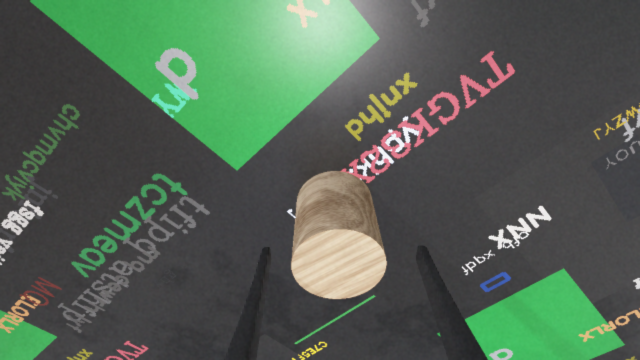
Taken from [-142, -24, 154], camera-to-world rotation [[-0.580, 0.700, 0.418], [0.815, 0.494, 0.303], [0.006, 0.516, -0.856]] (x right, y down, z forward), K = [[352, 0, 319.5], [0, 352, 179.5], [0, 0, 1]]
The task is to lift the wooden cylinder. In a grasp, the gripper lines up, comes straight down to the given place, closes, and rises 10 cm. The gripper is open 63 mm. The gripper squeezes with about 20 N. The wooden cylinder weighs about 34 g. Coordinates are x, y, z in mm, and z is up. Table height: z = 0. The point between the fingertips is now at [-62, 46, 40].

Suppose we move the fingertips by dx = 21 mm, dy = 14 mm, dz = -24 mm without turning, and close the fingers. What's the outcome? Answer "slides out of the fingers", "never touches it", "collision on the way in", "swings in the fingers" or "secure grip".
slides out of the fingers

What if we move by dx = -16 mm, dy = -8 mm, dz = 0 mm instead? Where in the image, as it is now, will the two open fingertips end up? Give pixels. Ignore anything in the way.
[273, 221] and [429, 219]

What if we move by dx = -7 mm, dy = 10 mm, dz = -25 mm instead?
[300, 218] and [428, 217]
